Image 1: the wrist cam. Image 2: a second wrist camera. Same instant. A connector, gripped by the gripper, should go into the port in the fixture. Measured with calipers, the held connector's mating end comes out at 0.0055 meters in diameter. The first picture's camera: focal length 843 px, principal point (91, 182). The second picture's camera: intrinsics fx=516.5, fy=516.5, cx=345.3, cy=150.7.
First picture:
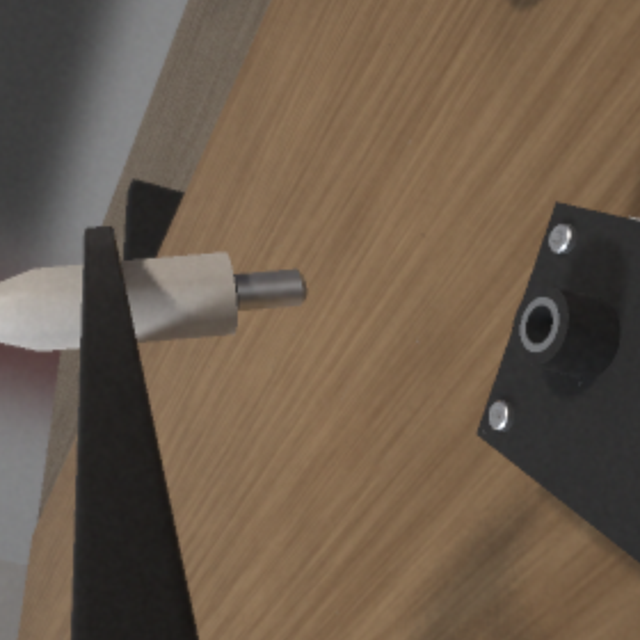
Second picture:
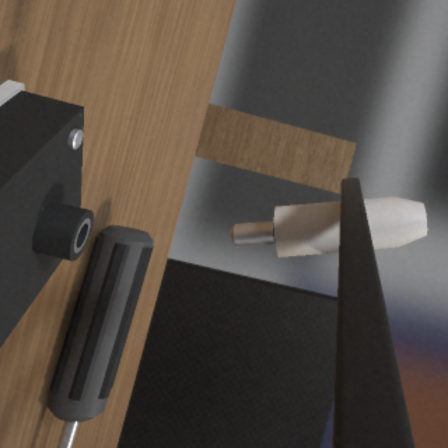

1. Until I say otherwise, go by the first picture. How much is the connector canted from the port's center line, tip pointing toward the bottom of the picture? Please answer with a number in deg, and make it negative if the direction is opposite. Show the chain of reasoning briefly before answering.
Tip at (303, 286)
30 mm back along its center line: (102, 304)
If it were straight, that would be at (110, 234)
The difference has a component of 70.9 px toward the bottom of the picture
At about 6.84 px/mm, that's 70.9 / 6.84 = 10.4 mm
Its tail end leans asin(10.4 / 30) = 20° that way, so its tip points toward the top of the picture
=> -20
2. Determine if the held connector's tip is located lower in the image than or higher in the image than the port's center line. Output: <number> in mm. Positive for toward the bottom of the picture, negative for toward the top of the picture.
3.8
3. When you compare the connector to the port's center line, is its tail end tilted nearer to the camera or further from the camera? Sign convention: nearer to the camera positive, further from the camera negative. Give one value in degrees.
-7
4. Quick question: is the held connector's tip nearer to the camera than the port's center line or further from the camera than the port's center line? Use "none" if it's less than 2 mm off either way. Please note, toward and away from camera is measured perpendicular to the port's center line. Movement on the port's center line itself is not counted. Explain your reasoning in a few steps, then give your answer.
The first picture: tip at (303, 286), port at (539, 324)
The second picture: tip at (232, 235), port at (82, 235)
Let g be the gap along the axis, d the offset away from the first picture's camera, and s the offset downward in the first picture
s ≈ 3.8 mm
In the first picture it looks 30.8 mm out along the axis: 0.82 g + 0.58 d - 0.01 s = 30.8
In the second picture it looks -8.0 mm across the axis (down is positive): -0.81 d - 0.59 s = -8.0
Solving: g = 32.6 mm, d = 7.1 mm
=> Further
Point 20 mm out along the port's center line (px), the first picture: (411, 289)
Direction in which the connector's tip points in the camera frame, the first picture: [1.00, -0.09, 0.00]
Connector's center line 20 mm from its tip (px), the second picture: (315, 228)
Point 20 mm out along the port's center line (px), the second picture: (169, 255)
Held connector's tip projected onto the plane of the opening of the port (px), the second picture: (95, 202)
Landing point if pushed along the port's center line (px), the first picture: (503, 341)
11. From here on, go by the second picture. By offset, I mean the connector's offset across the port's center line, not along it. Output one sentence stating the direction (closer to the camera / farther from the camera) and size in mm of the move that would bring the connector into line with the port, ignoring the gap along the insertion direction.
Move it 1.4 mm closer to the camera.
